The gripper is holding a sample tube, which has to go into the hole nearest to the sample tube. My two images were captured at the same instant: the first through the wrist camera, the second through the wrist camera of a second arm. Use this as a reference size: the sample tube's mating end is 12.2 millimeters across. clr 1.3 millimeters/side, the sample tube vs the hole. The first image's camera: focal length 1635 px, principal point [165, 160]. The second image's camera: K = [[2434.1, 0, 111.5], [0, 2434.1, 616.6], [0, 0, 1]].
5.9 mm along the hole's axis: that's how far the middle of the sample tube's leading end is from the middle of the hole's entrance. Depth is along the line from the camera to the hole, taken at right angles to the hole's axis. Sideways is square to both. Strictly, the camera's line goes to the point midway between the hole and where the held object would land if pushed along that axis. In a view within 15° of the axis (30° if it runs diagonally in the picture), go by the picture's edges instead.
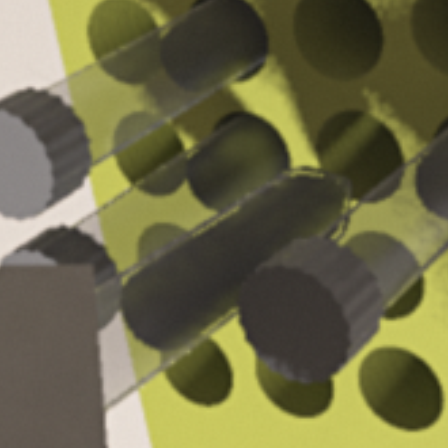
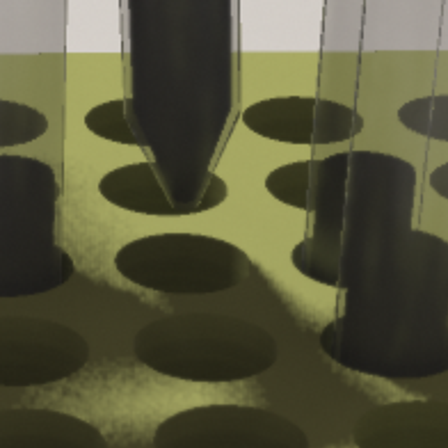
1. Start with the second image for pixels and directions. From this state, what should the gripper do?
Swing the sample tube's rear end 4 degrees to the right and 6 degrees away from the viewer, pivoting on its tip. Move the sample tube 2.3 mm toward the viewer. Then guide it straight in.
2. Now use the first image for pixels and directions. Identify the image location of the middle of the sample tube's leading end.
[342, 186]
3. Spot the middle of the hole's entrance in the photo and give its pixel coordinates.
[359, 157]
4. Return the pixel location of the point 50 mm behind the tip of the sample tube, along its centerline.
[171, 301]
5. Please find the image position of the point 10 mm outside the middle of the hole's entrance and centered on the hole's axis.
[327, 182]
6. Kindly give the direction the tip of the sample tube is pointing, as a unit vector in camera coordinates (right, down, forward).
[0.50, -0.26, 0.83]
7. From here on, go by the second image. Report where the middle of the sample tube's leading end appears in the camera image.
[184, 203]
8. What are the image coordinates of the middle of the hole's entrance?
[183, 262]
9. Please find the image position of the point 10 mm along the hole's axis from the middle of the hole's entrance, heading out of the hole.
[187, 176]
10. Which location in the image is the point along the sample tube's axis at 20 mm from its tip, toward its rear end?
[180, 31]
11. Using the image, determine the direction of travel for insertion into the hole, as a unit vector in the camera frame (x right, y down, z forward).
[-0.03, 0.83, 0.56]
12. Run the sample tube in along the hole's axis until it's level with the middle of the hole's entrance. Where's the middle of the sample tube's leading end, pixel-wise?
[182, 253]
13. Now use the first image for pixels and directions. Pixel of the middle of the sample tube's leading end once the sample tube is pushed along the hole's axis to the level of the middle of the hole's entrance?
[361, 171]
